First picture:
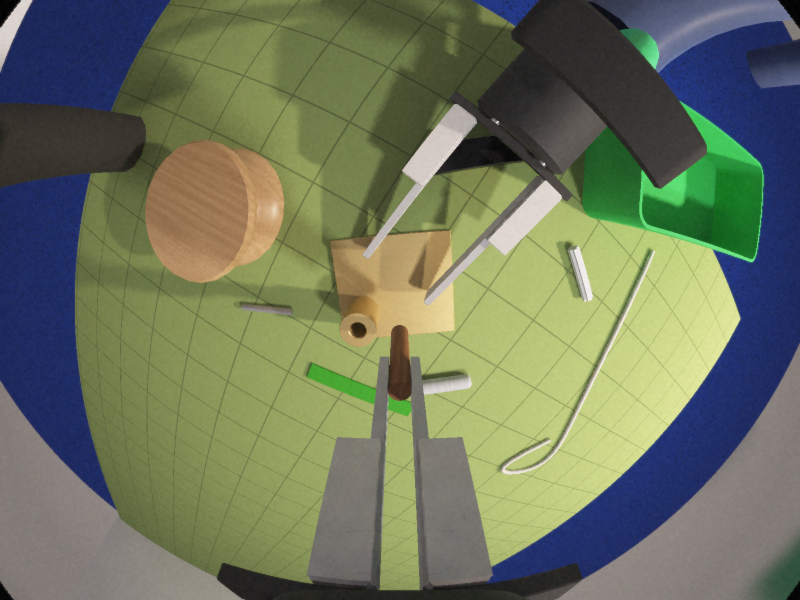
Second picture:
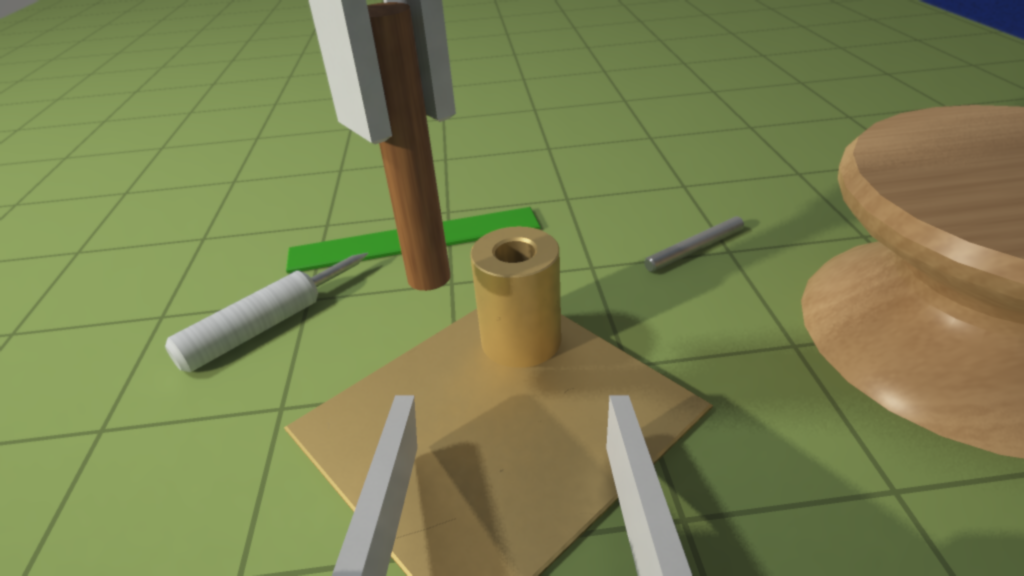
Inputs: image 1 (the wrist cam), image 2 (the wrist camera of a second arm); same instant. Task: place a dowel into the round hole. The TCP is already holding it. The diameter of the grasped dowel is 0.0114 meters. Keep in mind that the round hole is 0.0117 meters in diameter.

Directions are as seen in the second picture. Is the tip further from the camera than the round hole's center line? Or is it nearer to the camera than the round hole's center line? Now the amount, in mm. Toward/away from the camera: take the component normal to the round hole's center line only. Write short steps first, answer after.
The second picture: tip at (429, 277), round hole at (514, 249)
The first picture: tip at (399, 332), round hole at (357, 330)
Let g be the gap along the axis, d the offset away from the second picture's camera, and s the offset to the right in the second picture
s ≈ -24.2 mm
In the second picture it looks -5.6 mm out along the axis: 0.83 g + 0.56 d + 0.05 s = -5.6
In the first picture it looks -6.8 mm out along the axis: 0.44 g + 0.88 d - 0.2 s = -6.8
Solving: g = 5.5 mm, d = -16.0 mm
=> 16.0 mm nearer

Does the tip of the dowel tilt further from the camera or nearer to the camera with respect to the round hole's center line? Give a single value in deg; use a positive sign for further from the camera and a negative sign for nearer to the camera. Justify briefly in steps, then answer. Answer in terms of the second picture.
If it were straight, the dowel would be seen about 54° from end-on
It's seen about 54° from end-on
Its tail end leans 54 - 54 = 0°
=> 0
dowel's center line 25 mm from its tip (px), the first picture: (399, 350)
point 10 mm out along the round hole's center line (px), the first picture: (355, 336)
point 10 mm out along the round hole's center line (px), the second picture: (512, 220)
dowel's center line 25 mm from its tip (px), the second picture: (413, 193)
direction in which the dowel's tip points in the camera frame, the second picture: [0.06, 0.79, 0.61]
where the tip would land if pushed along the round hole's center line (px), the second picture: (431, 292)
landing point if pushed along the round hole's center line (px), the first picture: (399, 329)

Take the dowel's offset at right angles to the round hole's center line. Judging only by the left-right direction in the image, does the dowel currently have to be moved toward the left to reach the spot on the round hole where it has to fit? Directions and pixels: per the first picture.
Yes
